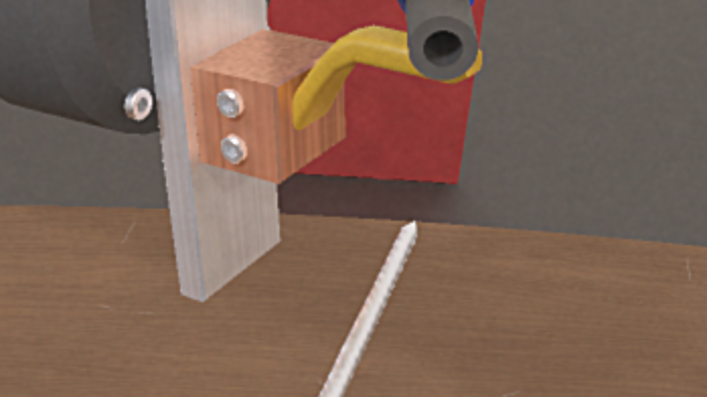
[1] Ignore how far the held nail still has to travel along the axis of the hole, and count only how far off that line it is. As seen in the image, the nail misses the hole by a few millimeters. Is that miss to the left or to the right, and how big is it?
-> To the left, 5 mm

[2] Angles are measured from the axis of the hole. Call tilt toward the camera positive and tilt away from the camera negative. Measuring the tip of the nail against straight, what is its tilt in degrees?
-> -7°

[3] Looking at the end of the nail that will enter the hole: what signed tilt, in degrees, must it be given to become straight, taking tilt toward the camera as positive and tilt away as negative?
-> 7°

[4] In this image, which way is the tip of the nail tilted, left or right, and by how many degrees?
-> Right, 12 degrees

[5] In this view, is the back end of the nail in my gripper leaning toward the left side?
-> Yes

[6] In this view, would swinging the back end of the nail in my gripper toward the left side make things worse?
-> Yes

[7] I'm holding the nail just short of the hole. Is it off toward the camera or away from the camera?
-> It's off away from the camera.

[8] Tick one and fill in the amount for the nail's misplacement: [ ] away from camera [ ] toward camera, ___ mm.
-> Away from camera, 25 mm

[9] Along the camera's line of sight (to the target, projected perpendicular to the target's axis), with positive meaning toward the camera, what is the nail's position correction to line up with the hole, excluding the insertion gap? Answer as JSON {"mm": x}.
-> {"mm": 25}
